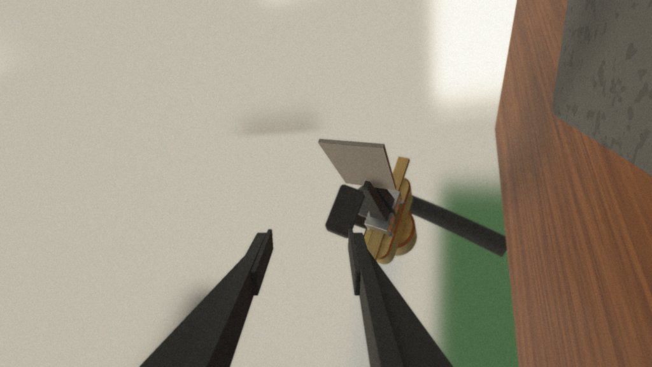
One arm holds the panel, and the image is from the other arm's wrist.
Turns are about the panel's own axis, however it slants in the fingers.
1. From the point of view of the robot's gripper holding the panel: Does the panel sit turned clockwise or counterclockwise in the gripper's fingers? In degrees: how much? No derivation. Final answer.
clockwise, 7°
